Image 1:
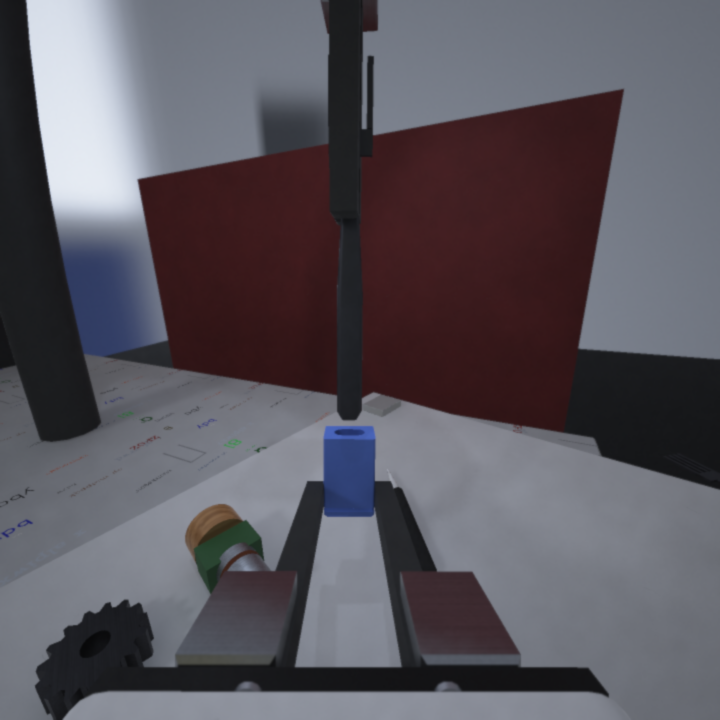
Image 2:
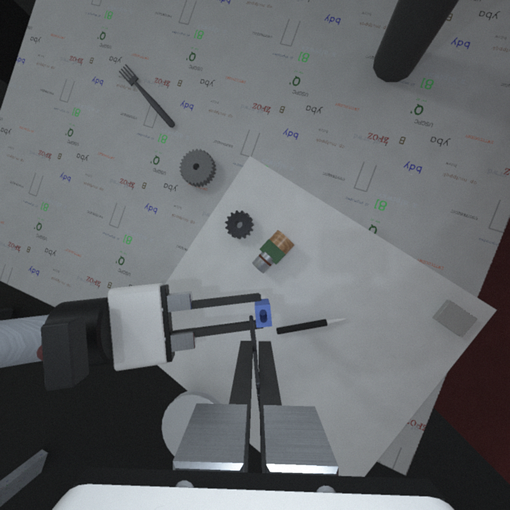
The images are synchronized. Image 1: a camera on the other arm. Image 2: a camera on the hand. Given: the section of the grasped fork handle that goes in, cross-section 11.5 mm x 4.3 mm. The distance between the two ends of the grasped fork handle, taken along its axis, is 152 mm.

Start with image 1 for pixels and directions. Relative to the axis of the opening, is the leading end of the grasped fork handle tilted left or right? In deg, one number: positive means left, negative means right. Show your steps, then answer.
Leading end at (349, 419)
50 mm back along its center line: (349, 309)
If it were straight, that would be at (349, 309)
The difference has a component of 0.0 px left
At about 2.28 px/mm, that's 0.0 / 2.28 = 0.0 mm
Its tail end leans asin(0.0 / 50) = 0° that way
=> 0

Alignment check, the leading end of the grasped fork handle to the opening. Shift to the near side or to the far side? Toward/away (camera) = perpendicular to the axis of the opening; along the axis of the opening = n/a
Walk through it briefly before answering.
Image 1: leading end at (349, 419), opening at (349, 432)
Image 2: leading end at (251, 319), opening at (263, 316)
Let g be the gap along the axis, d the offset away from image 1's camera, and s the offset to the right in image 1
s ≈ -0.2 mm
In image 1 it looks 5.7 mm out along the axis: 0.93 g + 0.36 d = 5.7
In image 2 it looks -13.4 mm across the axis (right is positive): 1.0 d - 0.02 s = -13.4
Solving: g = 11.3 mm, d = -13.4 mm
=> Far side

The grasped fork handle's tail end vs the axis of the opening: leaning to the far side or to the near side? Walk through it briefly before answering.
If it were straight, the grasped fork handle would be seen about 71° from end-on
It's seen about 73° from end-on
Its tail end leans 73 - 71 = 2° to the far side, so its leading end points to the near side
=> Far side

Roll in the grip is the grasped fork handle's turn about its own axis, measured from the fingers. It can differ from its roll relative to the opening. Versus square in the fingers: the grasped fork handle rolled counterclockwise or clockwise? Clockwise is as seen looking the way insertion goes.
Counterclockwise
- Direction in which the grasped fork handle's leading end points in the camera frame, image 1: [-0.01, 0.99, 0.12]
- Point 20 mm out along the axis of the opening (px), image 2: (263, 320)
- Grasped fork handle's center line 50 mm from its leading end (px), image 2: (252, 333)
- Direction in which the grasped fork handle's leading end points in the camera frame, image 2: [-0.02, 0.01, 1.00]
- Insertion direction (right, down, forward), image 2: [0.03, 0.01, 1.00]
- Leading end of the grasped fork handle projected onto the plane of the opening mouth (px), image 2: (251, 316)
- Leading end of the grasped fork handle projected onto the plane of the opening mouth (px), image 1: (349, 442)

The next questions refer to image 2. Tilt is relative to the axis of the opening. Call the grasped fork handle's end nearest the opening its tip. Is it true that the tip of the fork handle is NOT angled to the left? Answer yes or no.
no

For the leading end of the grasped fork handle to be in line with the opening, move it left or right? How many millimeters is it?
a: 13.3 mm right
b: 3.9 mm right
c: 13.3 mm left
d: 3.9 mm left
a

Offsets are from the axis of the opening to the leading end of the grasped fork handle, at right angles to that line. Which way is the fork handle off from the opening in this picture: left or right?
left
